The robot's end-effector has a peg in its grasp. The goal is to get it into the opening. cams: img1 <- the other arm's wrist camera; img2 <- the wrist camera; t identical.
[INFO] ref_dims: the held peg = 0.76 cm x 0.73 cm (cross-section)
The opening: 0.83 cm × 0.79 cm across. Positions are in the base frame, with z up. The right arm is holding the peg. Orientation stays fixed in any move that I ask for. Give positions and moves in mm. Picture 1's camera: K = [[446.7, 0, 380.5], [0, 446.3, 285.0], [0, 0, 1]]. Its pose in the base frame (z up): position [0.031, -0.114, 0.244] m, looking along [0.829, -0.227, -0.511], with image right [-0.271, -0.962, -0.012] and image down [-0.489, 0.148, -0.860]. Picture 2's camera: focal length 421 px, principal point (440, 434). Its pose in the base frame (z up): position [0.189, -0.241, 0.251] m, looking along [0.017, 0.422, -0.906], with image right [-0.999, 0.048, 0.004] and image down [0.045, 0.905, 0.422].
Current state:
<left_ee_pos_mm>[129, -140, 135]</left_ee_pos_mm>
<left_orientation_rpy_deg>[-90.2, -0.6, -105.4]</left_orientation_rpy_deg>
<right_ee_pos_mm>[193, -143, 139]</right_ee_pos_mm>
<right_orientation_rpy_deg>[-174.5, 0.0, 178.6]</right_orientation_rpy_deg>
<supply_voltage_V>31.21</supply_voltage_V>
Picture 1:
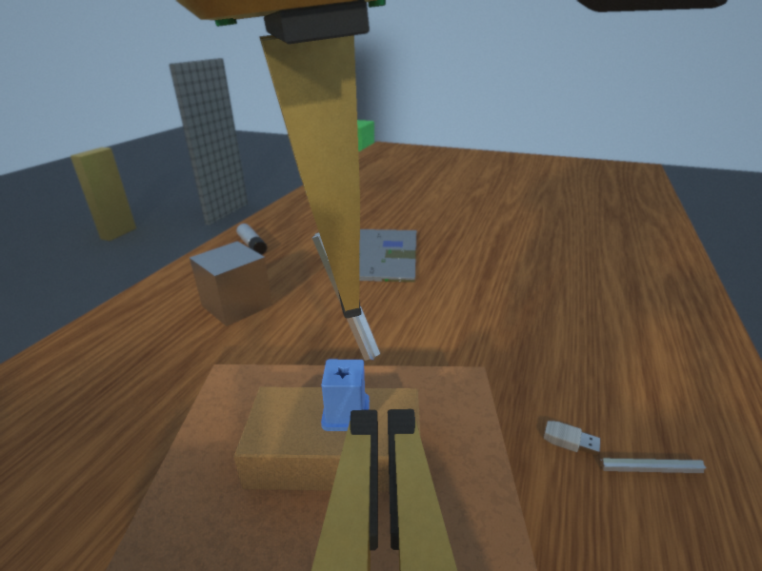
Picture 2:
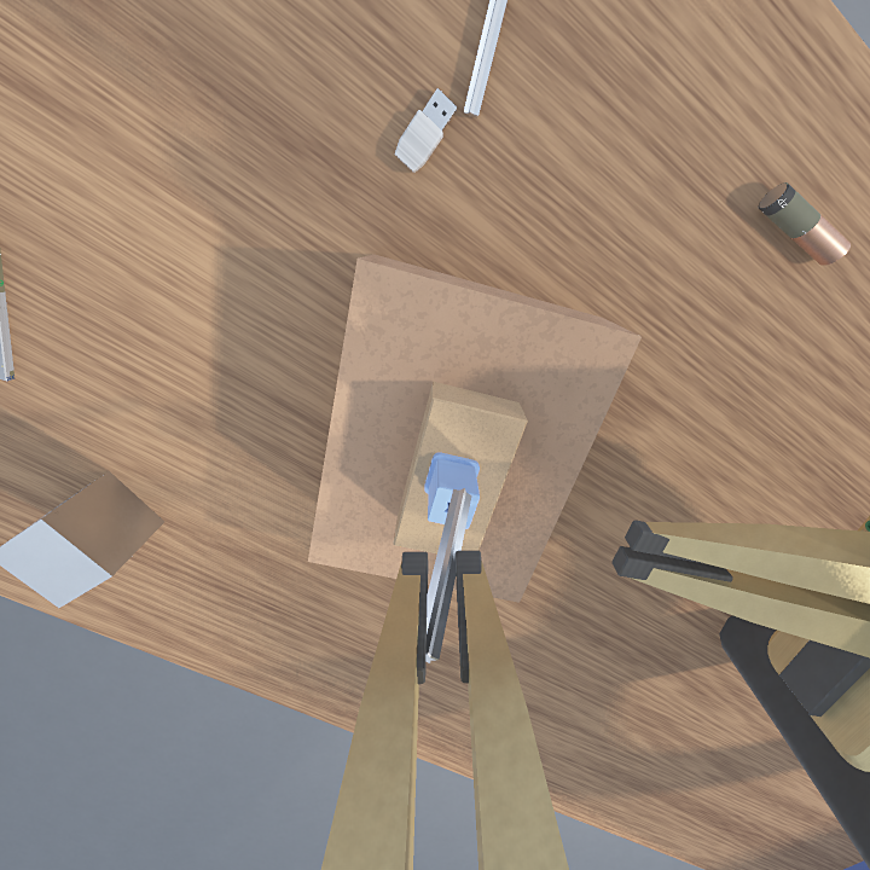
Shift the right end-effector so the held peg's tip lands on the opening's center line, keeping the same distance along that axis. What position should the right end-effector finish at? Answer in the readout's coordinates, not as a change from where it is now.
[196, -130, 139]
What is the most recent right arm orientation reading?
[-174.5, 0.0, 178.6]
